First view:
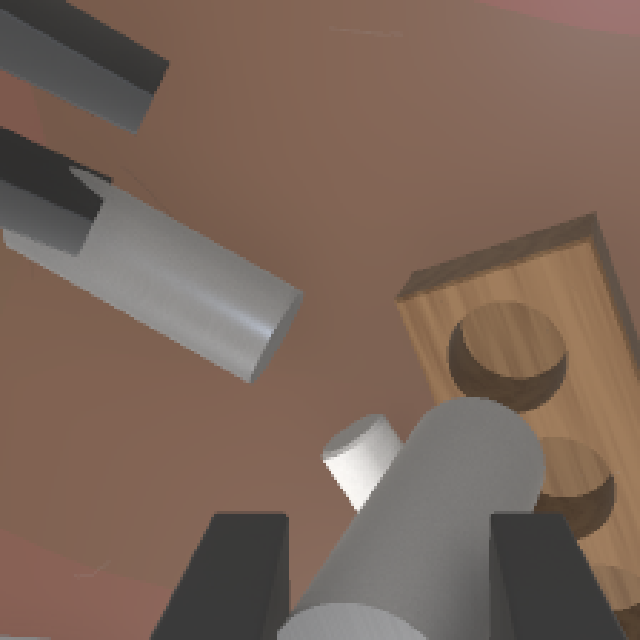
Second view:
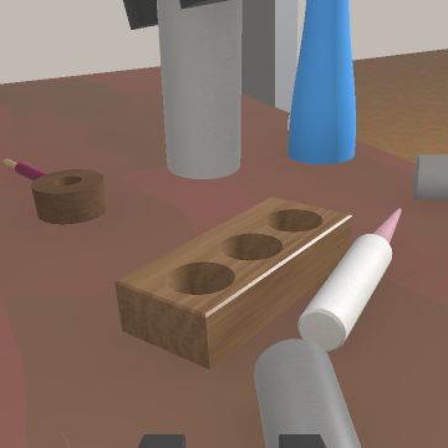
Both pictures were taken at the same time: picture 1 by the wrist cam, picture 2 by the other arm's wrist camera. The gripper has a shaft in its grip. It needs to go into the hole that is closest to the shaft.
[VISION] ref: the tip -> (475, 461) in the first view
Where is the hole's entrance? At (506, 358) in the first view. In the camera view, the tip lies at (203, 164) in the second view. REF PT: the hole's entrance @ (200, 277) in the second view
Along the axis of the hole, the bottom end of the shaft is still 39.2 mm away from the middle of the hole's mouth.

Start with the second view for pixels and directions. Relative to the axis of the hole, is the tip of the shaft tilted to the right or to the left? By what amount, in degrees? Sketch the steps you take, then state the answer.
Tip at (203, 164)
30 mm back along its center line: (201, 63)
If it were straight, that would be at (197, 61)
The difference has a component of 3.6 px to the right
At about 3.51 px/mm, that's 3.6 / 3.51 = 1.0 mm
Its rear end leans asin(1.0 / 30) = 2° that way, so its tip points to the left
Answer: left, 2°
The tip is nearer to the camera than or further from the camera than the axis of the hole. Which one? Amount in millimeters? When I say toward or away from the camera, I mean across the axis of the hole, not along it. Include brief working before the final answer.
The second view: tip at (203, 164), hole at (200, 277)
The first view: tip at (475, 461), hole at (506, 358)
Let g be the gap along the axis, d the offset away from the second view's camera, and s the offset to the right in the second view
s ≈ 3.6 mm
In the second view it looks 35.1 mm out along the axis: 0.88 g + 0.47 d = 35.1
In the first view it looks 0.2 mm across the axis (right is positive): 0.98 d - 0.22 s = 0.2
Solving: g = 39.3 mm, d = 1.0 mm
Answer: further, 1.0 mm
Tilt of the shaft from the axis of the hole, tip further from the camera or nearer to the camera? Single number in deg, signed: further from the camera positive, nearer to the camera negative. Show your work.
If it were straight, the shaft would be seen about 72° from end-on
It's seen about 68° from end-on
Its rear end leans 72 - 68 = 4° nearer to the camera, so its tip points further from the camera
Answer: 4
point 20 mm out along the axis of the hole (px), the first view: (494, 396)
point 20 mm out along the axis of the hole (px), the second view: (196, 223)
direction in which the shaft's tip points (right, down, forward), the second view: [-0.01, 0.81, 0.58]
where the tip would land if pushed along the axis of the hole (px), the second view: (210, 275)
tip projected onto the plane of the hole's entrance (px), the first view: (502, 375)
